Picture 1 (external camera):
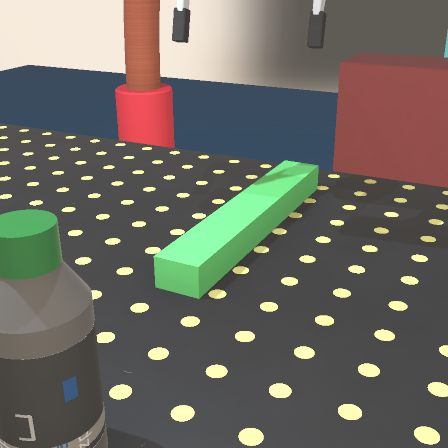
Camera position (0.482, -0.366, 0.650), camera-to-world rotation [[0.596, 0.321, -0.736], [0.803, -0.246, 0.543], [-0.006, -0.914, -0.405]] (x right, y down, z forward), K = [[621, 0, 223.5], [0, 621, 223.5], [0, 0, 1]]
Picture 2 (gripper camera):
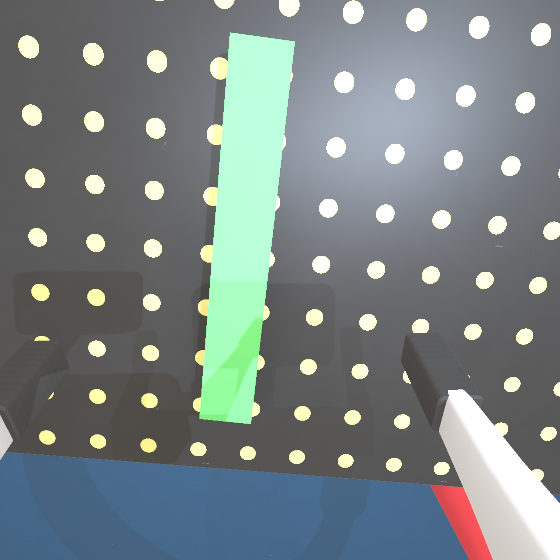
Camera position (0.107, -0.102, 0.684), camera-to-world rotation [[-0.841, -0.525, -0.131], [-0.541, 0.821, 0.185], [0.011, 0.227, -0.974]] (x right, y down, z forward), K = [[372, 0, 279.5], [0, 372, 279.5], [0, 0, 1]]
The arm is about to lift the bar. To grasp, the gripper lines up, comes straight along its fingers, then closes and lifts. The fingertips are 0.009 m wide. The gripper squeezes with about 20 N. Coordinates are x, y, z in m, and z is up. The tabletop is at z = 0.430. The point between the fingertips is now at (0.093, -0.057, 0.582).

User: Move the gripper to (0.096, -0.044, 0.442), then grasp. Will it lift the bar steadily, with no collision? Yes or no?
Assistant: Yes
